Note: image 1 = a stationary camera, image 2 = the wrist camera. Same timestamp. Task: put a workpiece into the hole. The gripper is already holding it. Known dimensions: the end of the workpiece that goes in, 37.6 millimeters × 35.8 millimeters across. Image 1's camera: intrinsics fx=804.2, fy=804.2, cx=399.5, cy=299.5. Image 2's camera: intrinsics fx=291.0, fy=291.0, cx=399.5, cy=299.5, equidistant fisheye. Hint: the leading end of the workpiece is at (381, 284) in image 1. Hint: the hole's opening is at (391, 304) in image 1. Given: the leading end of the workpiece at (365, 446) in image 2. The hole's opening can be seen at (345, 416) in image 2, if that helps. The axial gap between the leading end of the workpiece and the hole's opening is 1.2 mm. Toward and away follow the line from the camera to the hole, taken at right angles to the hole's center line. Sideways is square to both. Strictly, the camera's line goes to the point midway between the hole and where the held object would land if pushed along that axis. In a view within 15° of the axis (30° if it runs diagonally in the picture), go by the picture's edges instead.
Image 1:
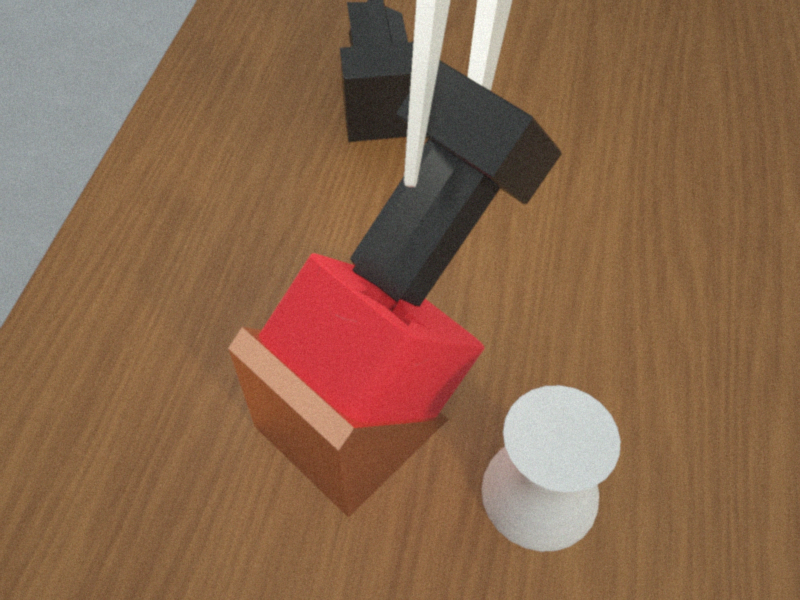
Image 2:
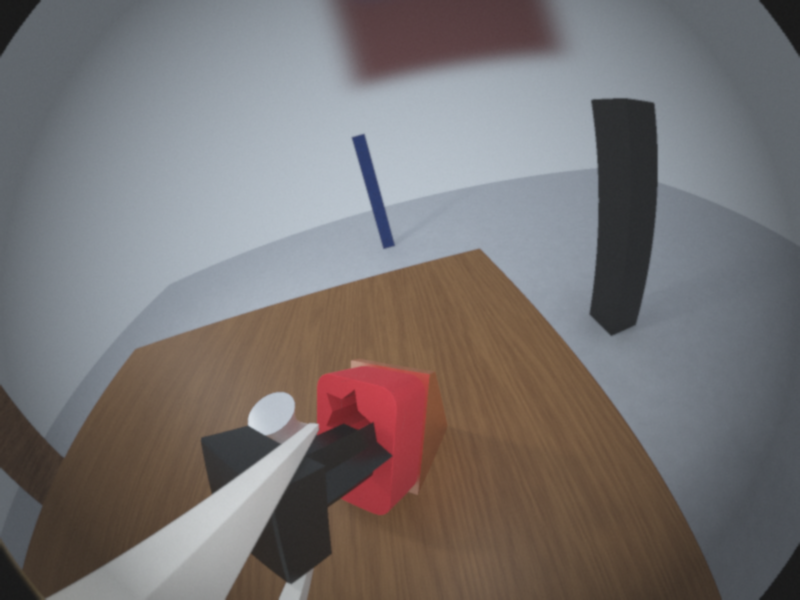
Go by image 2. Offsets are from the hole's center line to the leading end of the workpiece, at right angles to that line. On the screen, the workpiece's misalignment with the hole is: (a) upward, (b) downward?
(b) downward
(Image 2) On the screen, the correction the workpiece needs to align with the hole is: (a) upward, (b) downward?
(a) upward
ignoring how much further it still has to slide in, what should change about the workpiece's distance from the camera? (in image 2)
make it farther
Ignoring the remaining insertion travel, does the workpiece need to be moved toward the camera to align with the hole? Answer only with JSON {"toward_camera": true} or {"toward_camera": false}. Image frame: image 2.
{"toward_camera": false}
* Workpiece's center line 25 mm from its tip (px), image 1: (413, 236)
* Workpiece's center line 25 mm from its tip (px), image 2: (339, 462)
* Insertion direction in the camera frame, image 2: [0.47, 0.05, 0.88]
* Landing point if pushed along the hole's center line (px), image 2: (366, 445)
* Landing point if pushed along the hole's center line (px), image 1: (379, 287)
